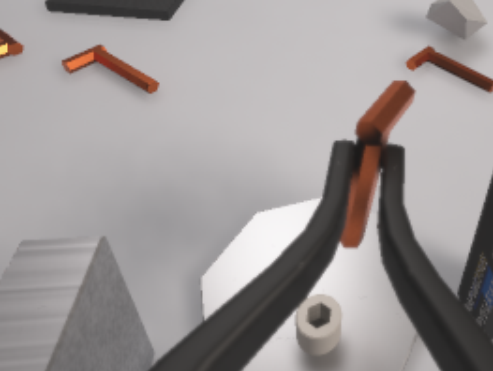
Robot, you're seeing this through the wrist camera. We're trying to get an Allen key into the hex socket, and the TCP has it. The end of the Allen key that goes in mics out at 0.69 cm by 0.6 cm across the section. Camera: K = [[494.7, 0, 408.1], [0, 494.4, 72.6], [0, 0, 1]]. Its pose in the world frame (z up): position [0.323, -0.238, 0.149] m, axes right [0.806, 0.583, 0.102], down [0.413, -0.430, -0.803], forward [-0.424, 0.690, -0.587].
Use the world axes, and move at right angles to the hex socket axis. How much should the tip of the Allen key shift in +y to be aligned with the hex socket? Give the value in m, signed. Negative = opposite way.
-0.0116
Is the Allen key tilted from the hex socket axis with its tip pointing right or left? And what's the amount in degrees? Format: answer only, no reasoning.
6° left
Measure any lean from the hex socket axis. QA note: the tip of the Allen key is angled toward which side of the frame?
Left
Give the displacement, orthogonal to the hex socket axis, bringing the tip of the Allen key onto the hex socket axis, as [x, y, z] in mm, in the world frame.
[-0.2, -11.6, 0.0]
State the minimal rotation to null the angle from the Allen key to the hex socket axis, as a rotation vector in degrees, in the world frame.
[4, -5, 0]
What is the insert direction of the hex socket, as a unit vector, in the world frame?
[0.00, 0.00, -1.00]
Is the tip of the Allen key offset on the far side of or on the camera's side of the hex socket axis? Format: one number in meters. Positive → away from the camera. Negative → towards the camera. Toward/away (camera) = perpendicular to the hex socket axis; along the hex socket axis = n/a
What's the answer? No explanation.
0.0086
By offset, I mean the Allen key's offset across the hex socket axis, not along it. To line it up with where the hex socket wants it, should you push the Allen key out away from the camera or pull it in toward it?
Pull in
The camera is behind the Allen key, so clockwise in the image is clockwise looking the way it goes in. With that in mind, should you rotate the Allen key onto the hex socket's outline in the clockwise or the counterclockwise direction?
Rotate it in the counterclockwise direction.
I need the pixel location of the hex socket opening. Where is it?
[318, 315]
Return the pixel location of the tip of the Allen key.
[350, 239]
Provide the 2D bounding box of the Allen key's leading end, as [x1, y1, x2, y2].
[339, 230, 360, 248]
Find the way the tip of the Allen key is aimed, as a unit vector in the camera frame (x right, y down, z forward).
[-0.20, 0.79, 0.57]
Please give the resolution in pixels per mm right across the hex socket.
3.7
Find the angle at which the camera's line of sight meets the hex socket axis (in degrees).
28
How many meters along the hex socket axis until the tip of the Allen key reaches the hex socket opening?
0.0216 m
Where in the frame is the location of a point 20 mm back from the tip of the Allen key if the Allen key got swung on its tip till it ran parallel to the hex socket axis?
[352, 188]
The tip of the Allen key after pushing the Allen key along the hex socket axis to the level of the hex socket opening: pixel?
[347, 284]
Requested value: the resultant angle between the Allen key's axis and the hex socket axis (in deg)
6
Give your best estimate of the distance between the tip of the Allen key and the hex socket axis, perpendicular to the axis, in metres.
0.0116
